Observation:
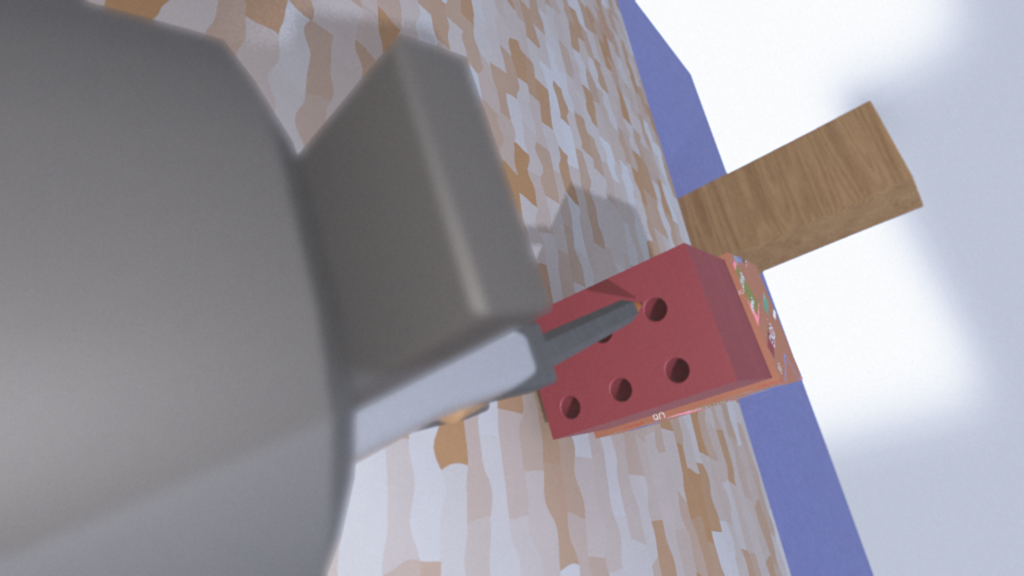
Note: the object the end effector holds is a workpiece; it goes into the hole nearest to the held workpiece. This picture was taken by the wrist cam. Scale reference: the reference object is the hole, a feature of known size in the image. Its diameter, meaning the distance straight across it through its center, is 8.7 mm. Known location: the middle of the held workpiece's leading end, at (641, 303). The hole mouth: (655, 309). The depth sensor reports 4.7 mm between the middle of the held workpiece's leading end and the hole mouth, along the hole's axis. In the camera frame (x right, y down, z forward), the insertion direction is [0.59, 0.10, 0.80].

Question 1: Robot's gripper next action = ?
Swing the workpiece's rear end 10 deg toward the top of the picture and 11 deg to the far side, pivoting on its leading end. Move the workpiece 1.2 mm toward the bottom of the picture and 3.4 mm to the near side. Then push it straight in.
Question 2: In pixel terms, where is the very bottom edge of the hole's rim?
(652, 321)
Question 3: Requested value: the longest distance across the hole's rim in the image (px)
24 px
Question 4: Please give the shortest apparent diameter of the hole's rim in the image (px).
22 px
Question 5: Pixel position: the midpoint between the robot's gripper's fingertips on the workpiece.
(500, 372)
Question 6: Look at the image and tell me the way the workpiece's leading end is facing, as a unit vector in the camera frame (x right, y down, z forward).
[0.46, -0.11, 0.88]
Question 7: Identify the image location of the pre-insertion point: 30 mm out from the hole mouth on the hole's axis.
(617, 302)
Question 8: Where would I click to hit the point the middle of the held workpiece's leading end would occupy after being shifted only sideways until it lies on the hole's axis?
(649, 308)
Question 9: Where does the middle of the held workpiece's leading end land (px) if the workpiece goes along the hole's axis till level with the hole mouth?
(646, 304)
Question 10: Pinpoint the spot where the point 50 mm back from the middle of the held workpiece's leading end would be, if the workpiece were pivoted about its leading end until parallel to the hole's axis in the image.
(569, 290)
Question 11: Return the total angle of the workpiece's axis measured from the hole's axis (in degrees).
15 deg
